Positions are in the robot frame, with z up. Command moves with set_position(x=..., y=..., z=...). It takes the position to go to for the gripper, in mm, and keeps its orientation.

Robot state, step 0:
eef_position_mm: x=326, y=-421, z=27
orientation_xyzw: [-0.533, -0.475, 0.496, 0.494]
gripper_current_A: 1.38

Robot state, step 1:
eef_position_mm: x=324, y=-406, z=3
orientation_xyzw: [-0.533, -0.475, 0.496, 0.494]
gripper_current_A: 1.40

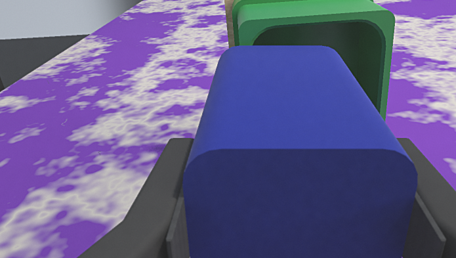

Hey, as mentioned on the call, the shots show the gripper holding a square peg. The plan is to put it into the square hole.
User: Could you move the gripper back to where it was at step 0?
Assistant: set_position(x=326, y=-421, z=27)
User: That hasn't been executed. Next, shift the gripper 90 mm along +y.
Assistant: set_position(x=324, y=-316, z=3)
